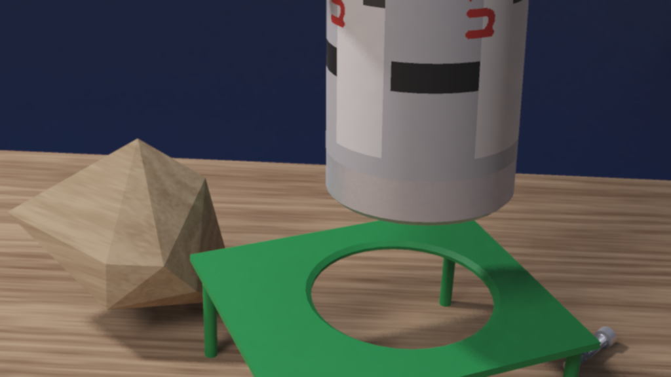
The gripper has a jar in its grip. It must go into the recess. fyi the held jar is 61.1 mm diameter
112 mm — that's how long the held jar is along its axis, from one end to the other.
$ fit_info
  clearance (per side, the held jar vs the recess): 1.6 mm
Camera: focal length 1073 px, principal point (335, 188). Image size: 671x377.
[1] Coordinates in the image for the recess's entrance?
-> (402, 290)

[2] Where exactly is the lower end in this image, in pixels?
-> (419, 190)

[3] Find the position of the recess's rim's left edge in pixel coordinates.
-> (312, 282)

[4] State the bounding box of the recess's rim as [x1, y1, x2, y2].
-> [311, 243, 493, 345]

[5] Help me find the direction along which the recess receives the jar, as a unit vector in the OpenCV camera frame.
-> [-0.03, 0.88, 0.47]

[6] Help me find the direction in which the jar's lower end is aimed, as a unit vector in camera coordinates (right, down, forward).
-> [-0.01, 0.93, 0.38]

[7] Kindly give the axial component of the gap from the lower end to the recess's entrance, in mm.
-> 43 mm

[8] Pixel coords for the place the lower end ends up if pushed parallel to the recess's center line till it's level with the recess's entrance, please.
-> (410, 300)

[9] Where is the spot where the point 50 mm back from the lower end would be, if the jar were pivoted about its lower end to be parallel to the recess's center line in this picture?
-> (431, 46)

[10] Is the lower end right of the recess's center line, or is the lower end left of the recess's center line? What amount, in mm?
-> right, 3 mm

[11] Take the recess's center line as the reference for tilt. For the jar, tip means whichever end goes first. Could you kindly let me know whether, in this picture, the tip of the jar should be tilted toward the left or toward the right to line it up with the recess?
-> The tip should be tilted toward the left.

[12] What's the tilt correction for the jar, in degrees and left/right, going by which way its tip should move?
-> 2° left

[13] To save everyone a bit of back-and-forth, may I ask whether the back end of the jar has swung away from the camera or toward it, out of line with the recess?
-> Away

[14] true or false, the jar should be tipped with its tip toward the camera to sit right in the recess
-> false

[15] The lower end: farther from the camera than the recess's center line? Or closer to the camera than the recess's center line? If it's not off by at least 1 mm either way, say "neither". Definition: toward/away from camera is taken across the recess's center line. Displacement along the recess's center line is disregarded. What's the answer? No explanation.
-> closer

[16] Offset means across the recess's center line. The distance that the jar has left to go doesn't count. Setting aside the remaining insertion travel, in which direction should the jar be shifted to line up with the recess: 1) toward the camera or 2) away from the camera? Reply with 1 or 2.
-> 2

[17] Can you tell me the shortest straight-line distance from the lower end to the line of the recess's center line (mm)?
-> 6 mm
